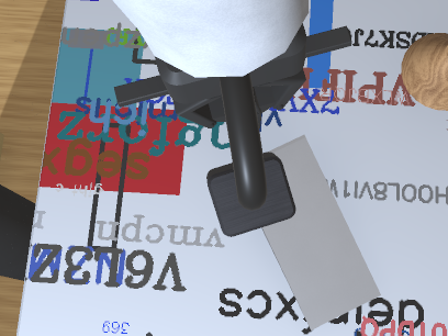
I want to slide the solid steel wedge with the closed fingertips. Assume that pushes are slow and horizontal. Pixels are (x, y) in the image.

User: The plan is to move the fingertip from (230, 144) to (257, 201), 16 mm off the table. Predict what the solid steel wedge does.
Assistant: It slides, and turns counterclockwise by about 15° (seen from above).
